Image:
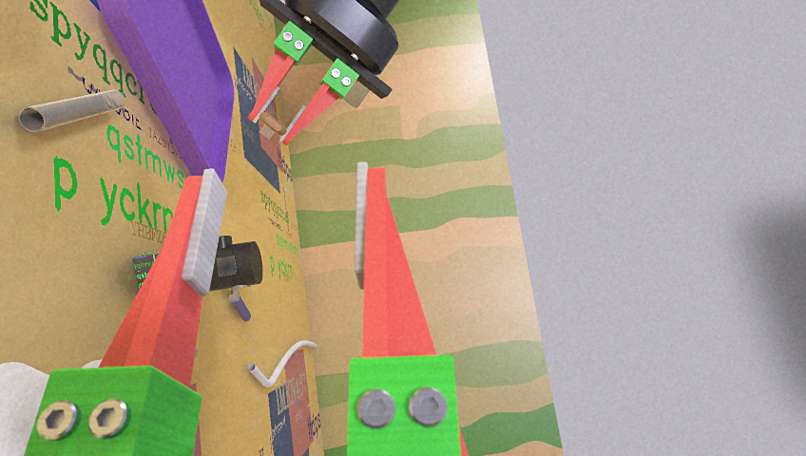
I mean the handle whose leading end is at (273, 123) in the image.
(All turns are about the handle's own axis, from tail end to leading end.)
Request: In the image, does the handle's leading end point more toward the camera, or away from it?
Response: toward
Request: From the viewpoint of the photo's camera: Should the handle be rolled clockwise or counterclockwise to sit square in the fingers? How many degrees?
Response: counterclockwise, 3°
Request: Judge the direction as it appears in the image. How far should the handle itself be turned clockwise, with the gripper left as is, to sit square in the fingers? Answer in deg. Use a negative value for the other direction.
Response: -3
